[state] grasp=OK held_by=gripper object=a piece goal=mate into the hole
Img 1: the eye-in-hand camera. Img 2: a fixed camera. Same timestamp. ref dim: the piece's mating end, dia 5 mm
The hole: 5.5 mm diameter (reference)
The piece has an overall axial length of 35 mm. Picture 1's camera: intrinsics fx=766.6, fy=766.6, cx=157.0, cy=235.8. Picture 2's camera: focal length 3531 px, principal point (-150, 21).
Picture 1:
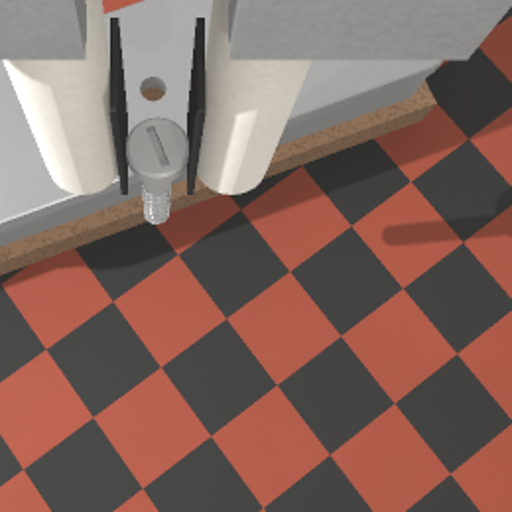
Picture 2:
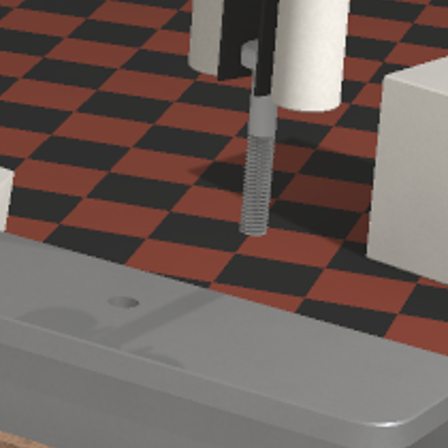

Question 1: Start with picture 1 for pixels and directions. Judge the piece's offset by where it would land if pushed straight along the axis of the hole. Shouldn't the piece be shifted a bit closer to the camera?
No
